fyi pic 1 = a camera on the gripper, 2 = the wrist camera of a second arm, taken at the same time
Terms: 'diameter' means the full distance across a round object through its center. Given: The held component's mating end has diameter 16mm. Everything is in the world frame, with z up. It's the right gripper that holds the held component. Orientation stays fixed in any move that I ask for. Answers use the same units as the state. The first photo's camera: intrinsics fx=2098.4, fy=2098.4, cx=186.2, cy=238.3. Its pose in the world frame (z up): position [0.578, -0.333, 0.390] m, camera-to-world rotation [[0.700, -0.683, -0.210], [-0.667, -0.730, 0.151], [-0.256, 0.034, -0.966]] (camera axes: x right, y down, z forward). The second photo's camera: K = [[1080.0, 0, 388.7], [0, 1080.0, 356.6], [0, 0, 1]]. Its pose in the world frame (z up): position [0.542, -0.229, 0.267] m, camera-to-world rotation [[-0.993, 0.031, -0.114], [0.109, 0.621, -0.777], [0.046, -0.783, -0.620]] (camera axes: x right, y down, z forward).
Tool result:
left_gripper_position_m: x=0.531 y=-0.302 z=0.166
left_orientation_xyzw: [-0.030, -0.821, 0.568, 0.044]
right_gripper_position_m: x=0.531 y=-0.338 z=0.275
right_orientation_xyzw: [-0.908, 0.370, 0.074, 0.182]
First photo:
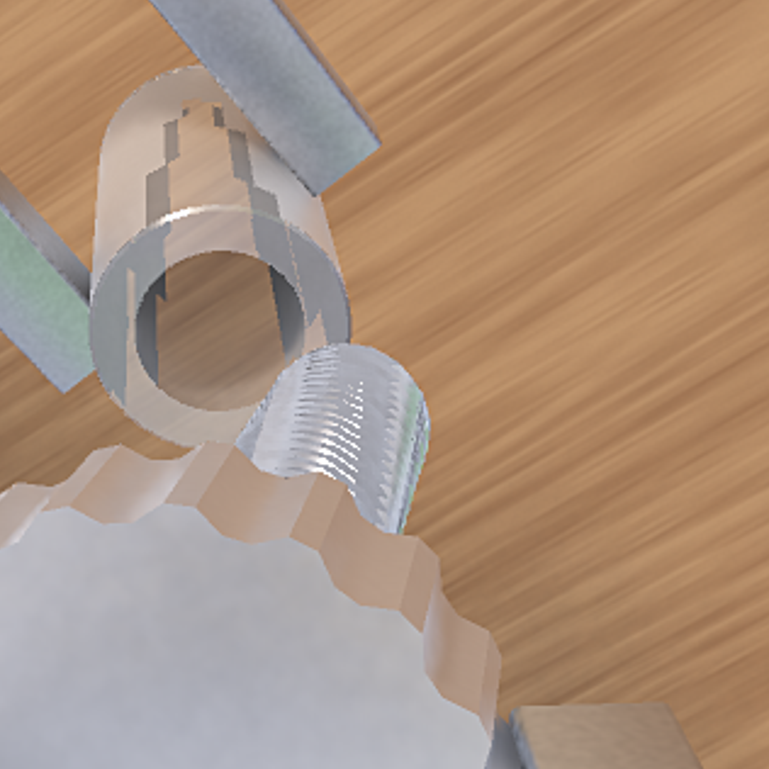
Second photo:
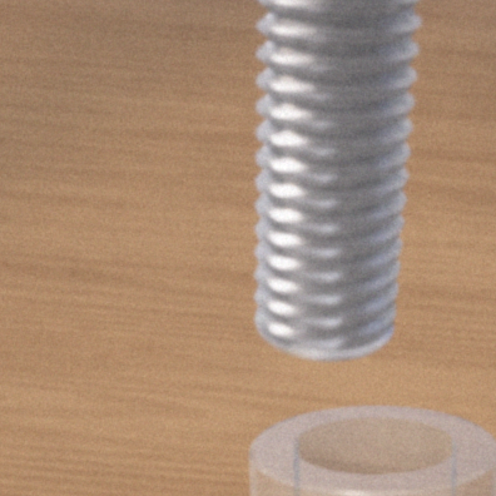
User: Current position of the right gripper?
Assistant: x=0.531 y=-0.338 z=0.275
